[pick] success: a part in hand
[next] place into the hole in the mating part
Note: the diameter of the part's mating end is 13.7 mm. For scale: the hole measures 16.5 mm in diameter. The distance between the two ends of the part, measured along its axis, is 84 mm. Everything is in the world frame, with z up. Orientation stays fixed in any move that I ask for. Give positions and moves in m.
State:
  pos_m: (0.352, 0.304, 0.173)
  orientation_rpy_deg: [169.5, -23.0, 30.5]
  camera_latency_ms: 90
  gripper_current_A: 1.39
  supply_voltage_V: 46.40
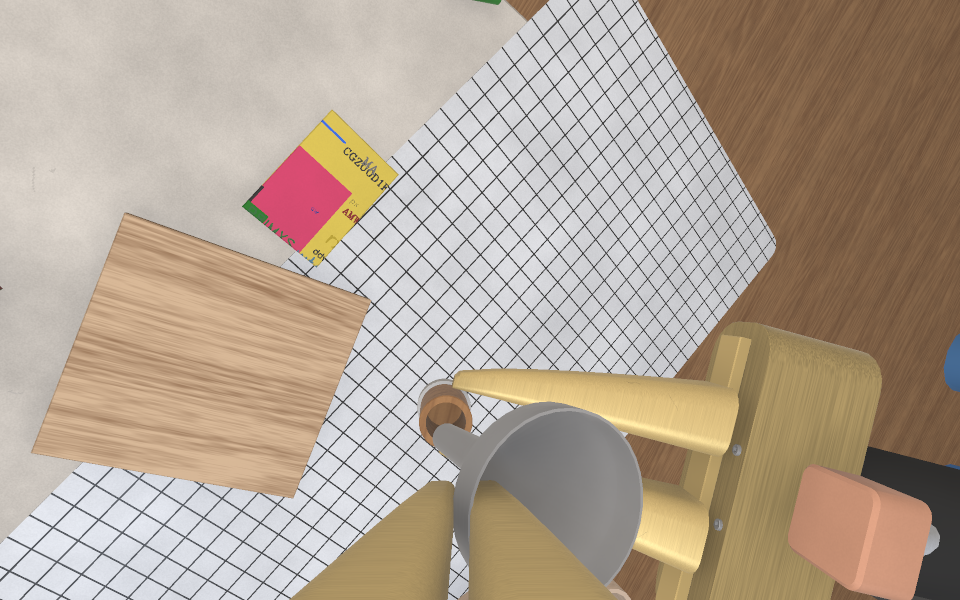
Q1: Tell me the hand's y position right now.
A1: 0.304
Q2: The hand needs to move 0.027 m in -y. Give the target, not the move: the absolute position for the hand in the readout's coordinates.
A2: (0.352, 0.277, 0.173)
